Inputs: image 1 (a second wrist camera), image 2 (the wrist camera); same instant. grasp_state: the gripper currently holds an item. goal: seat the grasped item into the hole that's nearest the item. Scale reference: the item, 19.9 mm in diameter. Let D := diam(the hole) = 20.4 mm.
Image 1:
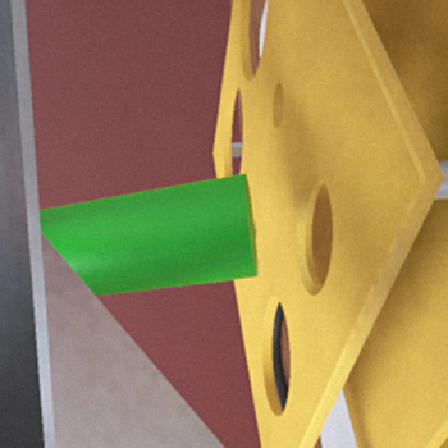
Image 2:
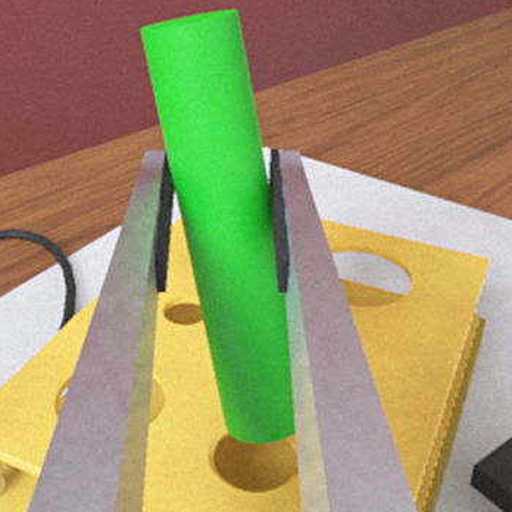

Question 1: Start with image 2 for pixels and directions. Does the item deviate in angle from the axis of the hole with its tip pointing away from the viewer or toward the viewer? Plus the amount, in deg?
11° toward
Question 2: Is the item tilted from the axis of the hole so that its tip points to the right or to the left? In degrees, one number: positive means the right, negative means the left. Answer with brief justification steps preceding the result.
Tip at (267, 416)
50 mm back along its center line: (227, 214)
If it were straight, that would be at (273, 230)
The difference has a component of 47.6 px to the left
At about 4.8 px/mm, that's 47.6 / 4.8 = 9.9 mm
Its tail end leans asin(9.9 / 50) = 11° that way, so its tip points to the right
Answer: +11
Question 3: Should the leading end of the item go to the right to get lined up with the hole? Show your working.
Tip at (267, 416), hole at (255, 452)
Gap along the axis ≈ 11.3 mm
Pushed straight in, it lands at (266, 452)
Its miss has a component of 10.6 px to the right
Scale that way ≈ 4.23 px/mm
Offset = 10.6 / 4.23 = 2.5 mm
Answer: No
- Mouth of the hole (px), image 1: (313, 235)
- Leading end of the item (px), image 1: (251, 225)
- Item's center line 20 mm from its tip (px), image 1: (147, 240)
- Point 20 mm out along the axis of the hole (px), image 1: (204, 239)
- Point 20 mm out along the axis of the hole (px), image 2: (257, 387)
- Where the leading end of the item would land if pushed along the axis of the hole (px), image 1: (314, 222)
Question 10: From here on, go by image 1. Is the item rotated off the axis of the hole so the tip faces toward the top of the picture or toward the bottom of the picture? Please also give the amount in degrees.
6° up
